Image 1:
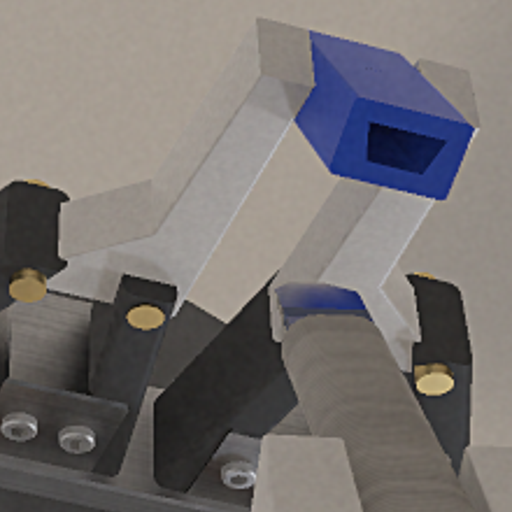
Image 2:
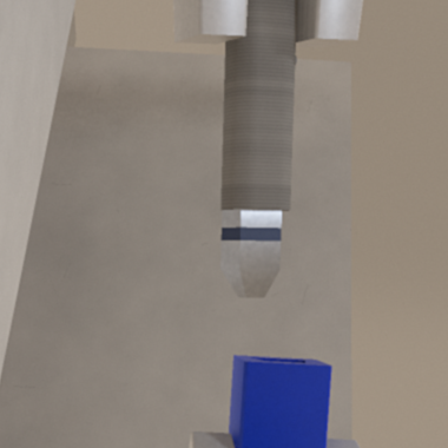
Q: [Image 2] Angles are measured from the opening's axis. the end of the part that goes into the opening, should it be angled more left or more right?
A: left
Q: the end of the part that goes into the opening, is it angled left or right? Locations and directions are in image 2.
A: right
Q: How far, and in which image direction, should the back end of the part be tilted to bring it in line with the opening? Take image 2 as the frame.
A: 2° to the right
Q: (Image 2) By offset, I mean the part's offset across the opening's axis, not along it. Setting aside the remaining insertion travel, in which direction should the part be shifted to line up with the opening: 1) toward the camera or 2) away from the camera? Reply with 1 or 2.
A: 2
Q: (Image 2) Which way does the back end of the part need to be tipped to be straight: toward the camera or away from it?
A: The back end needs to be tipped away from the camera.
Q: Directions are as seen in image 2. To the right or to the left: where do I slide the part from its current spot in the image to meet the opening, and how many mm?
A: To the right, 4.5 mm
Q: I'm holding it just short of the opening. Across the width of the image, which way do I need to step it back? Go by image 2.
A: To the right.
